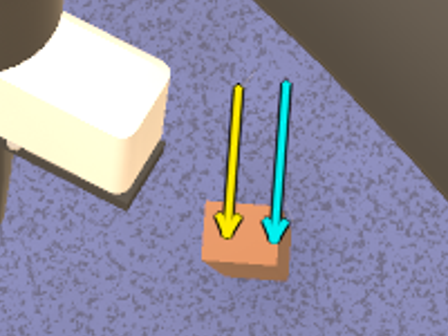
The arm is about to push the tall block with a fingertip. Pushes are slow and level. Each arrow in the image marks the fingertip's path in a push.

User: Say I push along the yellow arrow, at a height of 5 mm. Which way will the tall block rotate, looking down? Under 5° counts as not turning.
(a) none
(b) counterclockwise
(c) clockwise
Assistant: b
